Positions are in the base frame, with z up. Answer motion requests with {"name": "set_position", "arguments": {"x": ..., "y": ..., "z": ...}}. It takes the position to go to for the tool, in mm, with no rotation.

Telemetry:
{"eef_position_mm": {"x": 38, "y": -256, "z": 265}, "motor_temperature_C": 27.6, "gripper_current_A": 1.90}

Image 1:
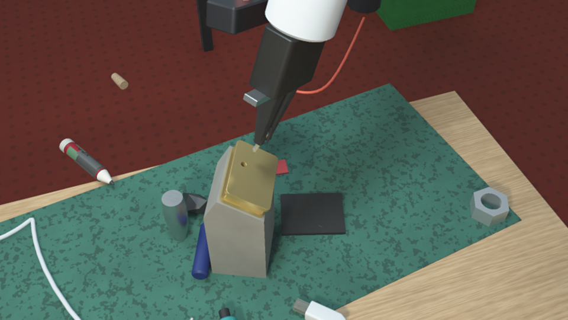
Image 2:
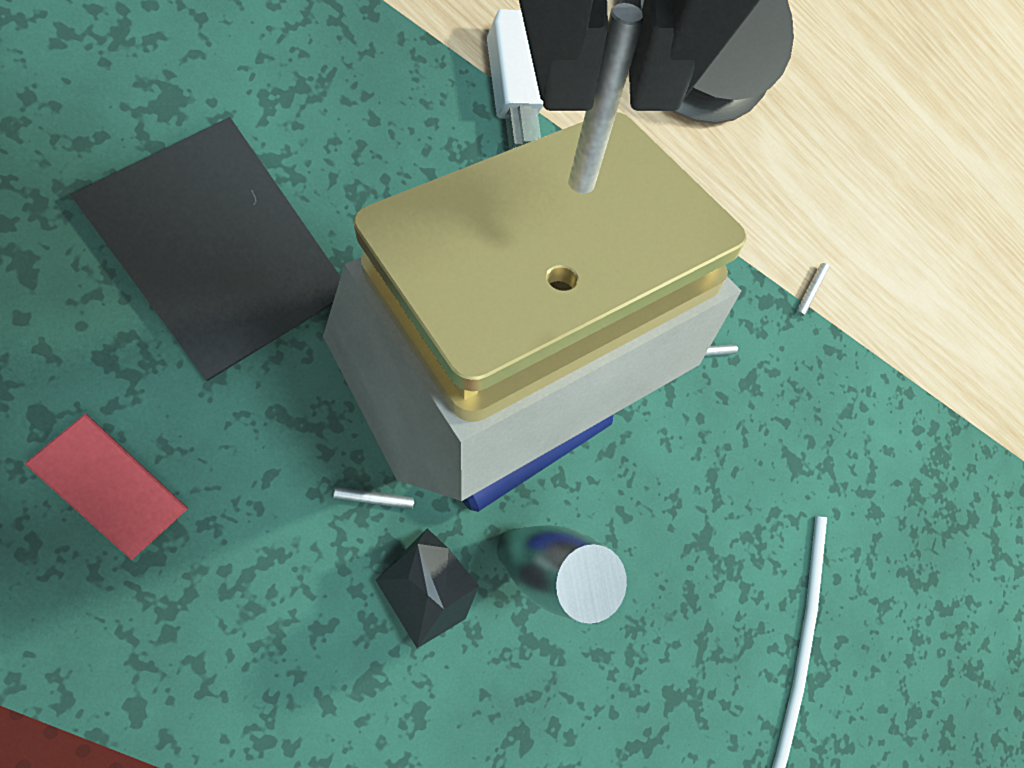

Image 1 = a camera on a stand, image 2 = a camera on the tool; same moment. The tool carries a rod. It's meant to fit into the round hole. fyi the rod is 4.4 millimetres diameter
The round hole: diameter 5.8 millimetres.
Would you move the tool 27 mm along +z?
{"name": "set_position", "arguments": {"x": 38, "y": -256, "z": 292}}
